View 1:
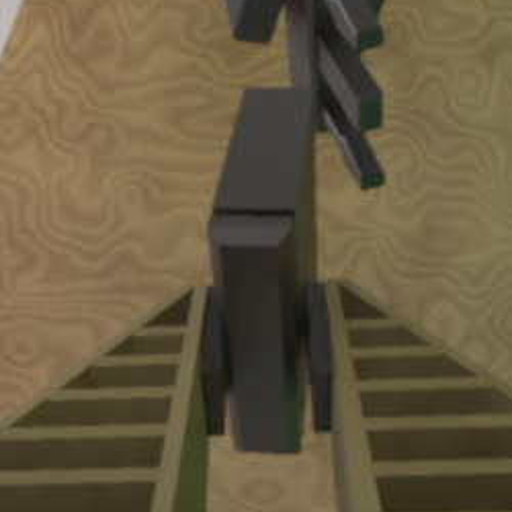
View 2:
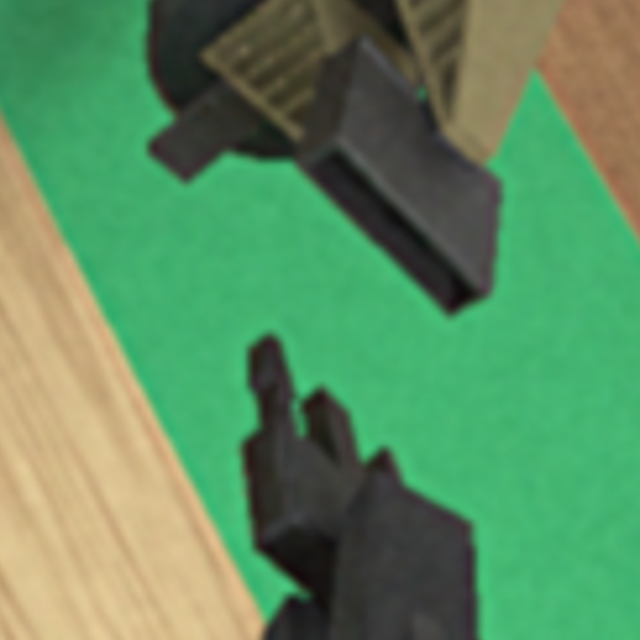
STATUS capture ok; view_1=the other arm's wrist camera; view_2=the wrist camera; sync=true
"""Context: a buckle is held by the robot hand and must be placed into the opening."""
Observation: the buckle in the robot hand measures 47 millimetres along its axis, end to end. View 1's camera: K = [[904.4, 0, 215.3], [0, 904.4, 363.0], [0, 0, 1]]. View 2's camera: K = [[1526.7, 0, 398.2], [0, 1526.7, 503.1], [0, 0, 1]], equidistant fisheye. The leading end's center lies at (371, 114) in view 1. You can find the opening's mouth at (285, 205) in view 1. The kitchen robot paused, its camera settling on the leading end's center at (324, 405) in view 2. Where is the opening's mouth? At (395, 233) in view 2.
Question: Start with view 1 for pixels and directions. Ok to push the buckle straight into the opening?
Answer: Not yet. Tilt the buckle's tail end 19° to the right and 2° nearer to the camera, pivoting on its leading end. Turn it 3° anticlockwise, as seen from its tail end. Shift the buckle 1.12 cm to the left and 0.10 cm nearer to the camera. Then slide it straight in.

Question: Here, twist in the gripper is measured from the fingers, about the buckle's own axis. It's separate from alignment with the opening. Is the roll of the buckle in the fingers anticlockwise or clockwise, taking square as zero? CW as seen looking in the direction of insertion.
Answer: Clockwise
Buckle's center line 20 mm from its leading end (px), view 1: (337, 60)
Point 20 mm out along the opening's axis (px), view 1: (298, 131)
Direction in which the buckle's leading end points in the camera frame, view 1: [0.18, 0.68, -0.71]
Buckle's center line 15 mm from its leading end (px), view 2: (337, 464)
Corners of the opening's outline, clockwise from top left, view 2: (306, 168), (336, 148), (479, 295), (449, 311)
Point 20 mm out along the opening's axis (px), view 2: (380, 320)
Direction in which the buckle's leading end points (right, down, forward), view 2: [-0.16, -0.58, 0.80]
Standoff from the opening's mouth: 2.88 cm
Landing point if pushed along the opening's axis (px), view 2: (350, 274)
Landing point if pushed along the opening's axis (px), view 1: (363, 220)
